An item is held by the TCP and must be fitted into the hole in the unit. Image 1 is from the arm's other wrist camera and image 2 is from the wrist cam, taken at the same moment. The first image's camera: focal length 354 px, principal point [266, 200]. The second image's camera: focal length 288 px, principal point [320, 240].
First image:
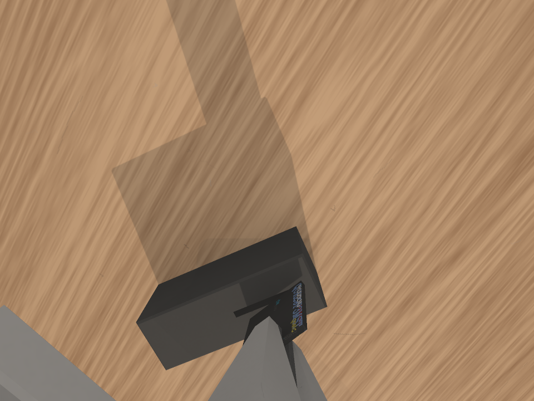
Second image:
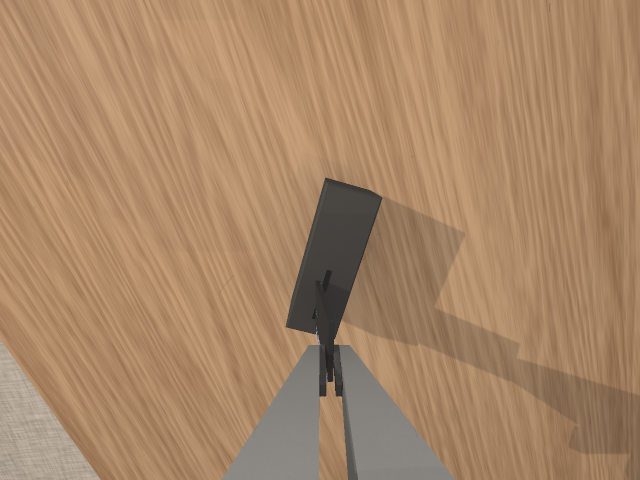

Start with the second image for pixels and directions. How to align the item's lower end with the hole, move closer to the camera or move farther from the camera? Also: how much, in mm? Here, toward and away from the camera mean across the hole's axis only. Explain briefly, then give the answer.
The second image: leading end at [317, 305], hole at [321, 295]
The first image: leading end at [276, 301], hole at [264, 302]
Let g be the gap along the axis, d the offset away from the second image's camera, and s the offset to the right in the second image
s ≈ -1.9 mm
In the second image it looks 4.4 mm out along the axis: 0.44 g + 0.9 d + 0.01 s = 4.4
In the first image it looks -0.3 mm out along the axis: 0.52 g - 0.55 d - 0.65 s = -0.3
Solving: g = 1.5 mm, d = 4.2 mm
So: 4.2 mm closer
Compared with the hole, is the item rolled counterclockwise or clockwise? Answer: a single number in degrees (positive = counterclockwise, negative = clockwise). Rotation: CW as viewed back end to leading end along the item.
16
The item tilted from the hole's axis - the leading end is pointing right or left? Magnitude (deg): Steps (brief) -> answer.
Leading end at [317, 305]
30 mm back along its center line: [329, 348]
If it were straight, that would be at [316, 348]
The difference has a component of 13.0 px right
At about 2.95 px/mm, that's 13.0 / 2.95 = 4.4 mm
Its back end leans asin(4.4 / 30) = 8° that way, so its leading end points left
So: 8° left
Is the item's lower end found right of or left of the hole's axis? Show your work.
Leading end at [317, 305], hole at [321, 295]
Gap along the axis ≈ 1.5 mm
Pushed straight in, it lands at [317, 304]
Its miss has a component of 4.3 px left
Scale that way ≈ 2.26 px/mm
Offset = 4.3 / 2.26 = 1.9 mm
So: Left
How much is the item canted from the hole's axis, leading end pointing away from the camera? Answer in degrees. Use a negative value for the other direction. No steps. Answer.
-1
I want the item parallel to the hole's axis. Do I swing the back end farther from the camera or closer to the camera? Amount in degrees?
1° closer
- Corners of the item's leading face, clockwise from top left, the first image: [250, 318], [301, 280], [304, 284], [253, 322]
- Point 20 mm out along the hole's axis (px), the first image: [264, 337]
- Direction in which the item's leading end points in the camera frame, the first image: [0.08, -0.15, 0.99]
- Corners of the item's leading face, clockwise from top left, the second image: [315, 280], [320, 280], [320, 329], [315, 329]
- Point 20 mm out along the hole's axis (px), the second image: [322, 319]
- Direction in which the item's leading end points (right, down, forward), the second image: [-0.15, -0.27, 0.95]
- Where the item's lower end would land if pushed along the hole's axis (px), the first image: [276, 299]
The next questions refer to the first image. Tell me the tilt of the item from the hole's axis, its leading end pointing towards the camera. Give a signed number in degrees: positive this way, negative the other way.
-7
